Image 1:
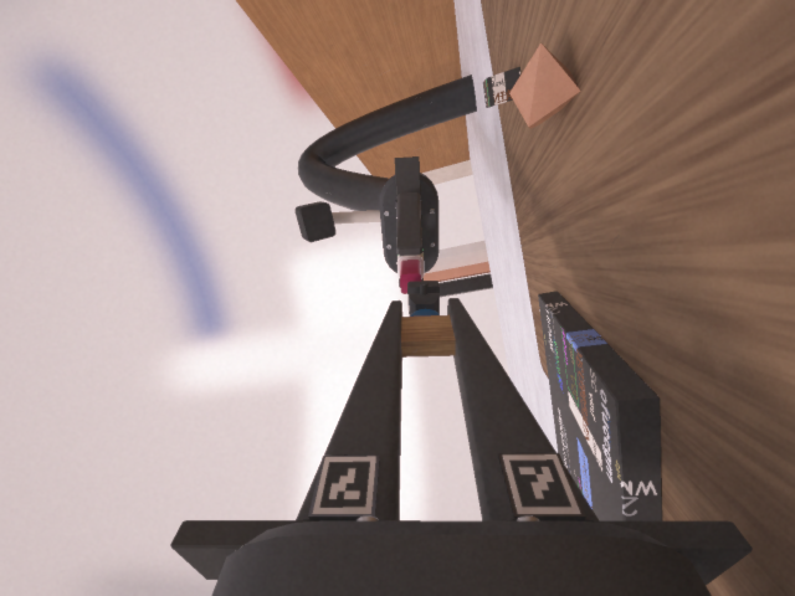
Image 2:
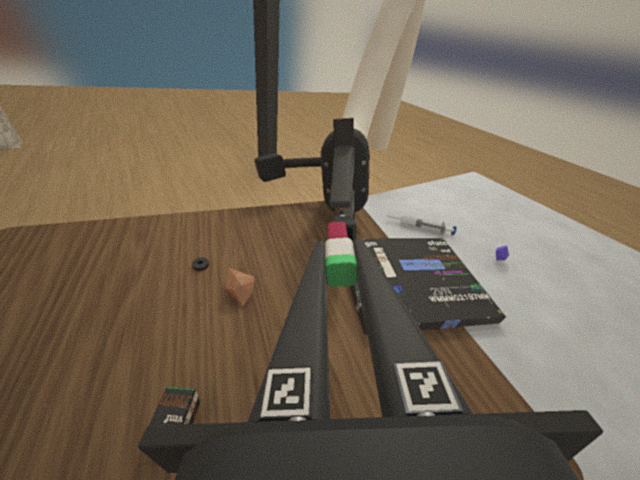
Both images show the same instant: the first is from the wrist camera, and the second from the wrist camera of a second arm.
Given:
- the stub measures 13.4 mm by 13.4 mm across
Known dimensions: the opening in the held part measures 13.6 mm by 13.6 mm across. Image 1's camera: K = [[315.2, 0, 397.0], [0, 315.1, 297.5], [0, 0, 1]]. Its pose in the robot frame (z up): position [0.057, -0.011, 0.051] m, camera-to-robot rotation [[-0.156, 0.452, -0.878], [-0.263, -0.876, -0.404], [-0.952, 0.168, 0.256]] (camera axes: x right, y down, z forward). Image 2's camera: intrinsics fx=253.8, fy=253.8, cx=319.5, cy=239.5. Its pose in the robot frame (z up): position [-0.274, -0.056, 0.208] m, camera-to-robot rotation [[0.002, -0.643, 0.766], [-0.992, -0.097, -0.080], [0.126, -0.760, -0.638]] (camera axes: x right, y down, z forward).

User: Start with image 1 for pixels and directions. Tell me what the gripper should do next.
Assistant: Shift the held part 0.7 cm left and 0.6 cm to the near side. Then guide it straight on.
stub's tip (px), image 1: (410, 284)
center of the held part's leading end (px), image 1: (423, 294)
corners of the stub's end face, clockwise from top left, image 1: (399, 274), (421, 273), (422, 293), (400, 294)
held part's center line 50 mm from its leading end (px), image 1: (427, 340)
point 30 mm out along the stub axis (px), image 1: (411, 306)
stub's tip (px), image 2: (336, 229)
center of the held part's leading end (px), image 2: (344, 235)
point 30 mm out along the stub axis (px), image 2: (334, 212)
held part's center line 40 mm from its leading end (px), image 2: (341, 212)
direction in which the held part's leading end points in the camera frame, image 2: [0.00, 0.54, -0.84]
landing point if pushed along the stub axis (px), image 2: (344, 237)
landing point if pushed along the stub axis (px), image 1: (423, 292)

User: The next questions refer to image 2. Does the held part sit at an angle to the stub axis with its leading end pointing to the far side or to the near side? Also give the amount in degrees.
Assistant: 0 deg

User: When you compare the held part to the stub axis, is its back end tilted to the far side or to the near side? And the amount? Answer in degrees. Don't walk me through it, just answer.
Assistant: 0 deg
